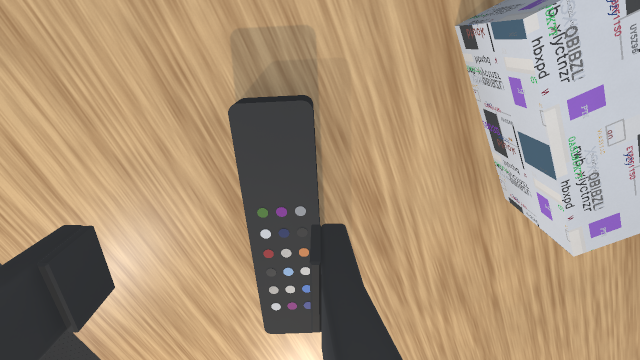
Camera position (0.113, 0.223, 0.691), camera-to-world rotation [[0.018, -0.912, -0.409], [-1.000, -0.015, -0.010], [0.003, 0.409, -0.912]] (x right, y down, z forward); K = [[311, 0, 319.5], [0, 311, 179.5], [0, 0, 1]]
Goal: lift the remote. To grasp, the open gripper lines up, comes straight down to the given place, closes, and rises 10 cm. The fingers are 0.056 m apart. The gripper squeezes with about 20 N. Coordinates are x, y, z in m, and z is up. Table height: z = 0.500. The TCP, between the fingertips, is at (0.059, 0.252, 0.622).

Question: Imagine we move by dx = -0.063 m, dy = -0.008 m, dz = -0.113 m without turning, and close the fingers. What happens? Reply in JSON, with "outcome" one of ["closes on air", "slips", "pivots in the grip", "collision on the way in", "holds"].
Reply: {"outcome": "holds"}
